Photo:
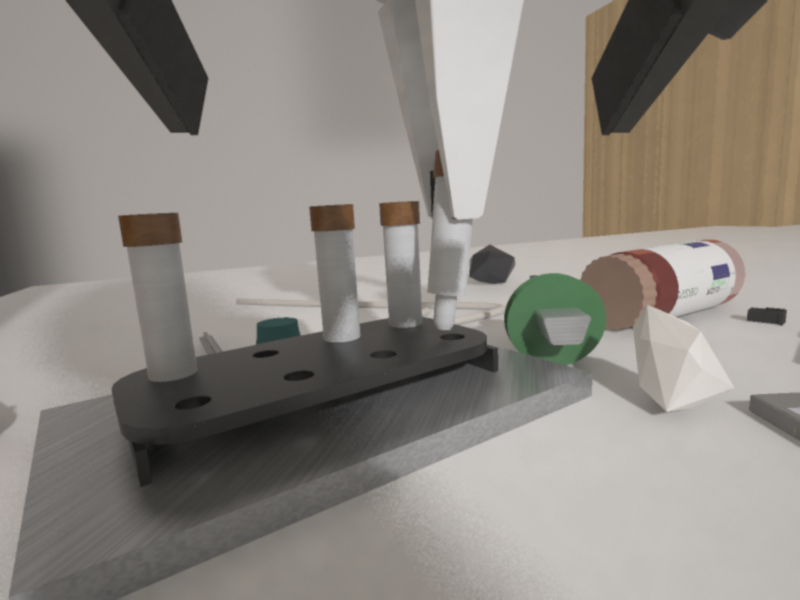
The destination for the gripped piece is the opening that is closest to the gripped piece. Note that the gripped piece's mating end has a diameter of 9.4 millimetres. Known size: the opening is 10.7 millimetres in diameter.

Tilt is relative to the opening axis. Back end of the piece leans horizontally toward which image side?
Right

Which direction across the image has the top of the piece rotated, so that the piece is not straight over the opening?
Right

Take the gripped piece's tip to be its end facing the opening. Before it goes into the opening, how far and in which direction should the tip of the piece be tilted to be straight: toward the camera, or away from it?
5° away from the camera

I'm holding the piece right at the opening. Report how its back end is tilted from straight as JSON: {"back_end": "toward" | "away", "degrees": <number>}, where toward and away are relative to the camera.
{"back_end": "away", "degrees": 5}

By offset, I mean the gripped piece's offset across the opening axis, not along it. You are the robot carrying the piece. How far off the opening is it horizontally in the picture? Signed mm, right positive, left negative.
-4 mm

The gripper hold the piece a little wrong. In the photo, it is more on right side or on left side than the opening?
Left side

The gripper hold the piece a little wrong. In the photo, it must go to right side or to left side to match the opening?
Right side
